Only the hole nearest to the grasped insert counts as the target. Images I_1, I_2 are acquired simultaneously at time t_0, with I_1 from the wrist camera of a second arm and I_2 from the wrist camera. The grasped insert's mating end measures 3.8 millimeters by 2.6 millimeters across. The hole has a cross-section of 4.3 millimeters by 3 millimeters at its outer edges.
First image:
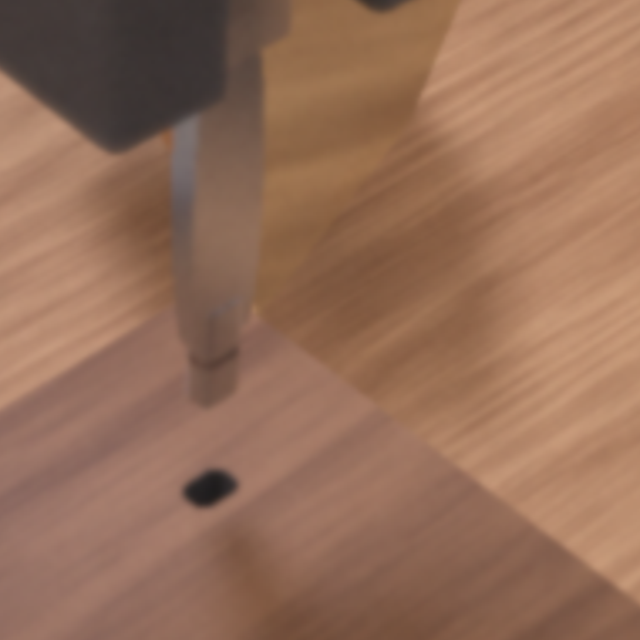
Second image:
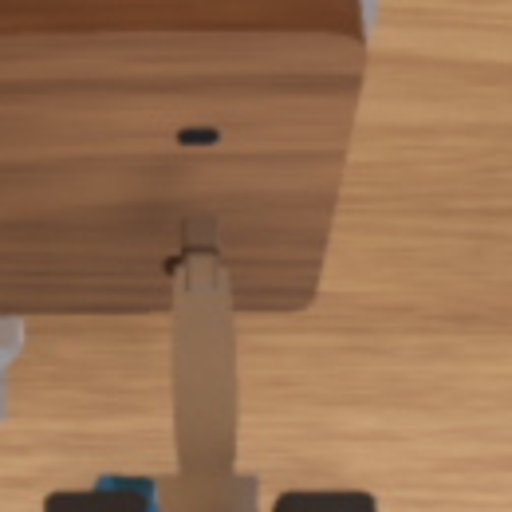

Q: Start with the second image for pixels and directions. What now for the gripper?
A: It's lined up and straight, so guide it straight in.
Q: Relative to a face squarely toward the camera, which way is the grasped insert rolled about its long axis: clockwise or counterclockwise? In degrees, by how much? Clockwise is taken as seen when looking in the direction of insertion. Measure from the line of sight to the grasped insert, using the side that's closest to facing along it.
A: Unclear from this view: probably between 16° clockwise and 30° counterclockwise. I'd look again from closer, or from another side.
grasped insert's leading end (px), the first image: (212, 392)
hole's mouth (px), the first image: (210, 488)
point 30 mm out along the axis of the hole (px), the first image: (218, 163)
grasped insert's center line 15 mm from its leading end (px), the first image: (216, 225)
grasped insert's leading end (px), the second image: (199, 220)
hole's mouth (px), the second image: (197, 137)
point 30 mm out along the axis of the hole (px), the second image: (206, 397)
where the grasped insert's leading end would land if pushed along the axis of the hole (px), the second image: (196, 138)
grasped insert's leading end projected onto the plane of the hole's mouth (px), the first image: (210, 490)
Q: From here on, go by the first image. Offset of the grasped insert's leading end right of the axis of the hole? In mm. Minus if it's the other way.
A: 0
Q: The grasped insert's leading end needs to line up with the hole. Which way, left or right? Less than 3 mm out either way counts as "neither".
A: neither
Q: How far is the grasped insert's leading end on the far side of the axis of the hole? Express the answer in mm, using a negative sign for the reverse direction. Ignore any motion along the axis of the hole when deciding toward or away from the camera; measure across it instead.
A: 0
